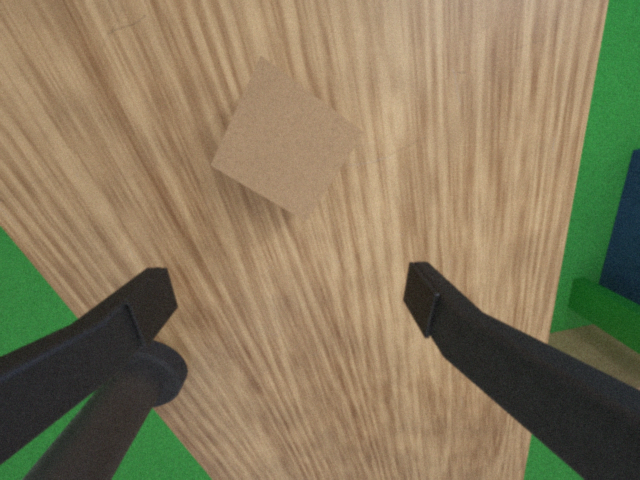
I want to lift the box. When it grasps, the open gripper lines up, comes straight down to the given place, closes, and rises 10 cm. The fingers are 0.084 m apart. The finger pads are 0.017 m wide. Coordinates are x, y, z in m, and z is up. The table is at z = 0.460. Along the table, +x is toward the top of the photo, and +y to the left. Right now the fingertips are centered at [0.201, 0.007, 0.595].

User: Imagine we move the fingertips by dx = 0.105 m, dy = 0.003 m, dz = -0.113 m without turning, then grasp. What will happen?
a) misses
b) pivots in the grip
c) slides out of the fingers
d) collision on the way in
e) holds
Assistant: a

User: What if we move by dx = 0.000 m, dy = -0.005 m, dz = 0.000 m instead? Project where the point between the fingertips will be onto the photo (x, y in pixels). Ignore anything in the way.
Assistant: [306, 284]

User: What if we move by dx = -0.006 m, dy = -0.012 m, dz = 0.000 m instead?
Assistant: [325, 296]

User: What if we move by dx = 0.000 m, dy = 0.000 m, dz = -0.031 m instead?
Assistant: [295, 248]

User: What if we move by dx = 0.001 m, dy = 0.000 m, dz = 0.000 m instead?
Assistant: [291, 281]
